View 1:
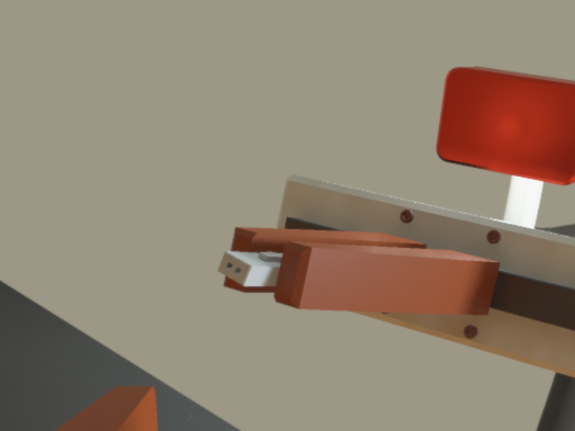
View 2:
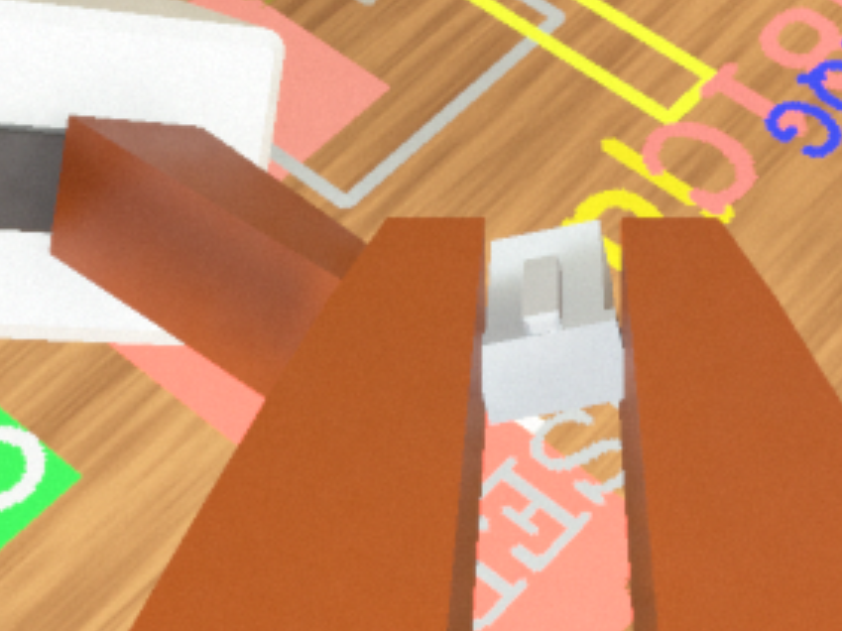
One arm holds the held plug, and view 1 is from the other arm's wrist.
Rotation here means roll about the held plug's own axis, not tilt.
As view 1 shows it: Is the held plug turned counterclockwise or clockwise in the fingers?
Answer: clockwise
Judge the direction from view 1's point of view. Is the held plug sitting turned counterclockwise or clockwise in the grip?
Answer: clockwise
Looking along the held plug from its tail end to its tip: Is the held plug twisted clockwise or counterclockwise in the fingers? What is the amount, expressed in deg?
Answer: counterclockwise, 12°
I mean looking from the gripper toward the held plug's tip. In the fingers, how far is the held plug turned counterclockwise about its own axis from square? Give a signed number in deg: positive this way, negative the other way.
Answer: 12
